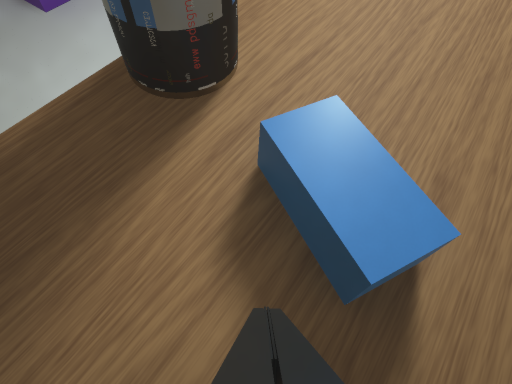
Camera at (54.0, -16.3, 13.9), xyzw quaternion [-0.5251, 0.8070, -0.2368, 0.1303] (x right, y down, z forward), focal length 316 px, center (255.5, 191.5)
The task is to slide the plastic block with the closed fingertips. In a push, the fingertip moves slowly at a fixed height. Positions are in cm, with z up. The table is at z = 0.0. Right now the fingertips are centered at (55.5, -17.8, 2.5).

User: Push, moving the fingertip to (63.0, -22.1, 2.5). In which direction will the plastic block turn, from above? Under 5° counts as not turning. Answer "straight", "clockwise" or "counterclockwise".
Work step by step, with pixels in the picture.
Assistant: The push goes from (266, 317) to (278, 129).
In the picture, it goes mostly up.
The center of mass is at (340, 192). Projected to the push's height, it's at (345, 182).
The push's line passes left of the center of mass.
Pushing up, left of the center of mass, turns it clockwise.
Answer: clockwise
